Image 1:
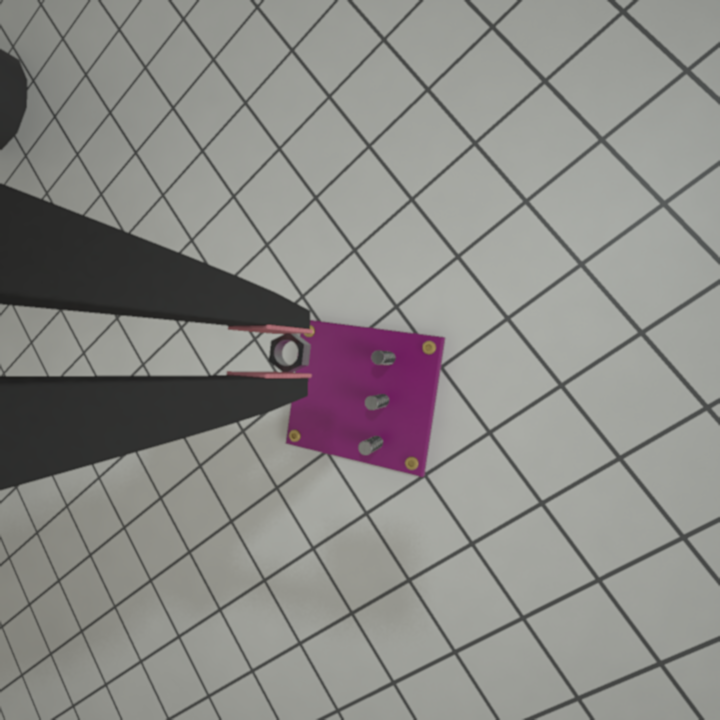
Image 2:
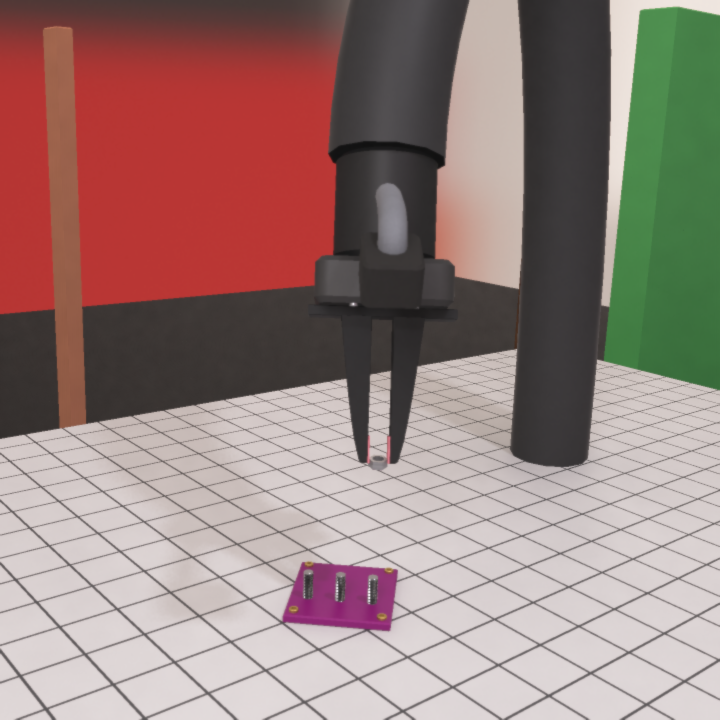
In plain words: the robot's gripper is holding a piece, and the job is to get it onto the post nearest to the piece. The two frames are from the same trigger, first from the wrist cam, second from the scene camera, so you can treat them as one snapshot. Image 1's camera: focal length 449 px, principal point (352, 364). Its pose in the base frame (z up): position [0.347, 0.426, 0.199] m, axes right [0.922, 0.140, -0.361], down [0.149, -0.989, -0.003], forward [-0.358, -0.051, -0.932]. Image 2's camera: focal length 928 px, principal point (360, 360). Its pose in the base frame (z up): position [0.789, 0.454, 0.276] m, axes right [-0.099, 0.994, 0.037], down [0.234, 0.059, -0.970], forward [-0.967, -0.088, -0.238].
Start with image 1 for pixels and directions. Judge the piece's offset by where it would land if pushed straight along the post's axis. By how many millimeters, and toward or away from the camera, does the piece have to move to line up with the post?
2.3 mm toward the camera.

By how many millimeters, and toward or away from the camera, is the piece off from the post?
2.3 mm away from the camera.
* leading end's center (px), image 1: (293, 353)
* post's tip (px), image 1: (377, 357)
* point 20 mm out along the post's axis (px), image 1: (361, 356)
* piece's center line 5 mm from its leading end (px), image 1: (286, 352)
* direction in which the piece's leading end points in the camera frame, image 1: [0.27, 0.01, 0.96]
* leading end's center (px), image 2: (377, 466)
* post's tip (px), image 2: (373, 576)
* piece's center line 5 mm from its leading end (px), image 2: (378, 458)
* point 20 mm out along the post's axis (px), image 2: (374, 545)
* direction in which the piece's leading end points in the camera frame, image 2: [-0.05, 0.94, 0.33]
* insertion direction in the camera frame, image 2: [-0.04, 0.97, 0.24]
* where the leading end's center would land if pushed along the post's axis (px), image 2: (372, 575)
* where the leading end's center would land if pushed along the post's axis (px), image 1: (372, 357)
